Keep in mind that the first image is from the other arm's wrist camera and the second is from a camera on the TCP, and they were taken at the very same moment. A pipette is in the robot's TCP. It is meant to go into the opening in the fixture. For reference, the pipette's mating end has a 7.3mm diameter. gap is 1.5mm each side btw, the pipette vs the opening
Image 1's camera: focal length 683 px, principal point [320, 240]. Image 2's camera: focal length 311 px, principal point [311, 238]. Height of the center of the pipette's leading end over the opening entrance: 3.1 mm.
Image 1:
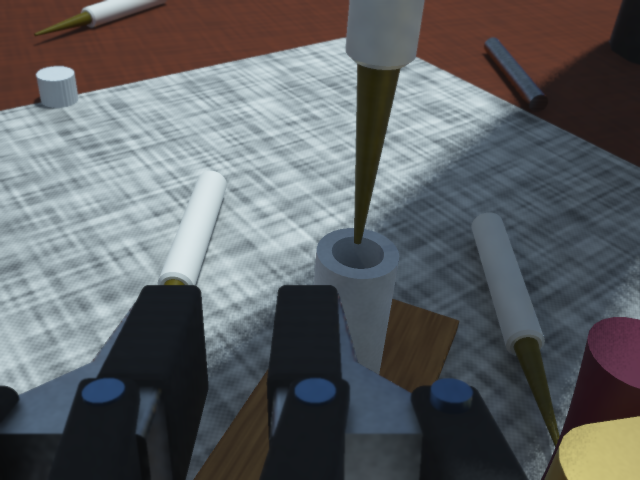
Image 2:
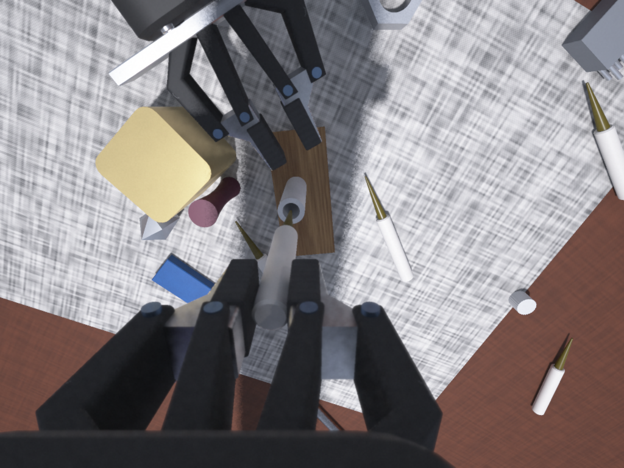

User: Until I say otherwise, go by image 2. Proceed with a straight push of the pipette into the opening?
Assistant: Yes. It's lined up and straight, so guide it straight in.
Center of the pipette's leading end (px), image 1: [357, 242]
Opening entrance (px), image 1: [357, 252]
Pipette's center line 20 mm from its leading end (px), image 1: [368, 150]
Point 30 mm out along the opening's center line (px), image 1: [375, 112]
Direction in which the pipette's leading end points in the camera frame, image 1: [-0.07, 0.80, 0.59]
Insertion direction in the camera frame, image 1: [-0.07, 0.80, 0.60]
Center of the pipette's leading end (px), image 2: [290, 211]
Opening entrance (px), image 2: [291, 211]
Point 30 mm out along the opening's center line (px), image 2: [287, 229]
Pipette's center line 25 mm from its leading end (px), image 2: [287, 226]
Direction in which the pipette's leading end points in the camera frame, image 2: [0.00, -0.40, 0.92]
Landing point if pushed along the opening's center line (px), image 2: [291, 209]
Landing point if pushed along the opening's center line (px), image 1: [355, 254]
